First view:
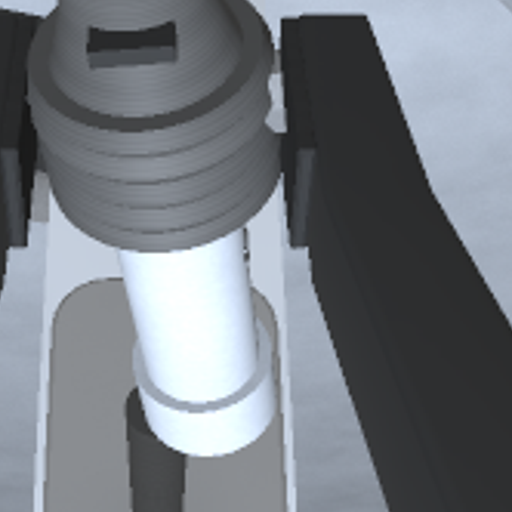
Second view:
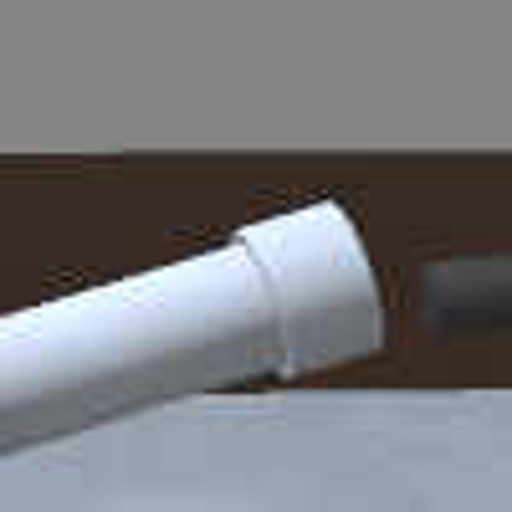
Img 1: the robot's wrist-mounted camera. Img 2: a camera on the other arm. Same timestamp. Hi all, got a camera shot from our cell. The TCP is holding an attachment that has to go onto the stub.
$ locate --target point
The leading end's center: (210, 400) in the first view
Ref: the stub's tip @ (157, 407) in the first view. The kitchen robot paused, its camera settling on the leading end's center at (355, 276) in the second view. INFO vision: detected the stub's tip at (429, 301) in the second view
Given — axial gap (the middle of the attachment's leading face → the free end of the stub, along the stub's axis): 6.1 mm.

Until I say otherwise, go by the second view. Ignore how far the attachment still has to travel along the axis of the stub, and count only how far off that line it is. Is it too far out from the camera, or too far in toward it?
Too far out from the camera, 5.2 mm.
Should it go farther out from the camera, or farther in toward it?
Farther in toward the camera, 5.2 mm.
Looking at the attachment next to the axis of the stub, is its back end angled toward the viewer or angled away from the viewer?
Toward
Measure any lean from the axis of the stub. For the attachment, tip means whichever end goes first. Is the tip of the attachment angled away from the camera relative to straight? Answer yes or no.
yes
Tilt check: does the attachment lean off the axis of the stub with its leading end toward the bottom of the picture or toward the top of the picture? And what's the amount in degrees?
12° up
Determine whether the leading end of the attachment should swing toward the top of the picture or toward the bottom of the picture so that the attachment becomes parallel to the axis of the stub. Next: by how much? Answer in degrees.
12° down
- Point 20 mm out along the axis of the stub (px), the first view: (157, 342)
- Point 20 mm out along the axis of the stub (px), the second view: (228, 320)
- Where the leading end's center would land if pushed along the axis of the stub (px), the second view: (415, 270)
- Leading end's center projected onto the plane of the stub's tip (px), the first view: (208, 418)
